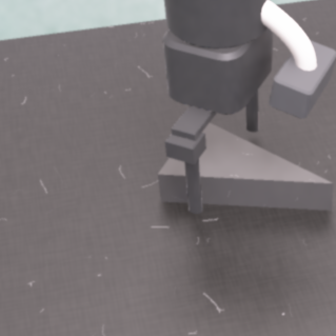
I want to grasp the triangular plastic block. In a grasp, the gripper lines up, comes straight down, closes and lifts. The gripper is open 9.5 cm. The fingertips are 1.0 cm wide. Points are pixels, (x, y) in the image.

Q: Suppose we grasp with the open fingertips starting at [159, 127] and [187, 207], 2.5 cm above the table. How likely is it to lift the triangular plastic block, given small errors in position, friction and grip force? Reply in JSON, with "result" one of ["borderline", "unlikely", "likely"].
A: {"result": "borderline"}
